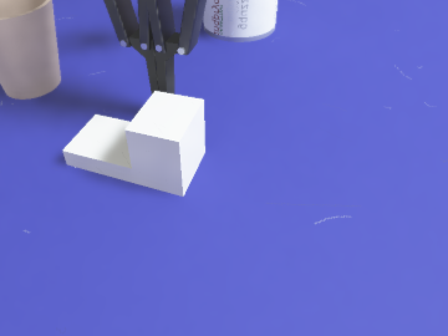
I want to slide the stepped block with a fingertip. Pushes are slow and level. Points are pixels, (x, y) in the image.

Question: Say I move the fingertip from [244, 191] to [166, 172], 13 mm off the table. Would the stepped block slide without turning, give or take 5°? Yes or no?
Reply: No
